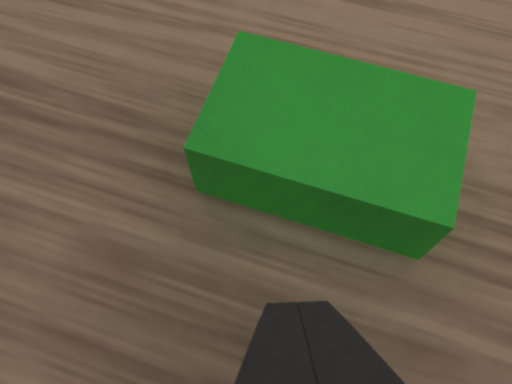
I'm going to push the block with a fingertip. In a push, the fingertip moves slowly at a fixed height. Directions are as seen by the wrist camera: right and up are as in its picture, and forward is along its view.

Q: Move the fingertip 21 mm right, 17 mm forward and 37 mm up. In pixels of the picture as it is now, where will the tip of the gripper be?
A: [363, 166]

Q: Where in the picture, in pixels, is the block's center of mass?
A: [327, 143]

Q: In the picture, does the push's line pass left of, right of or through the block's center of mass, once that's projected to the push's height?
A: Right of it

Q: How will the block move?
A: It slides, and turns counterclockwise by about 20° (seen from above).
